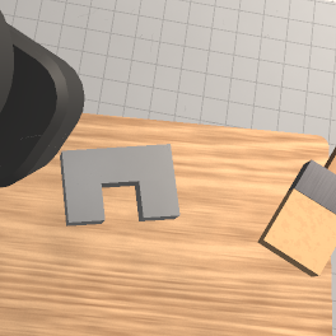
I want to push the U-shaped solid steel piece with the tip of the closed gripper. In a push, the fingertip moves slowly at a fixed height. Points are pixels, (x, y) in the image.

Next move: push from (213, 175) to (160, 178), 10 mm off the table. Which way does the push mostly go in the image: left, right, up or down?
left

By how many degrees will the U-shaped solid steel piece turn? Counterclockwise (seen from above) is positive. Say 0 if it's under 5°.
0
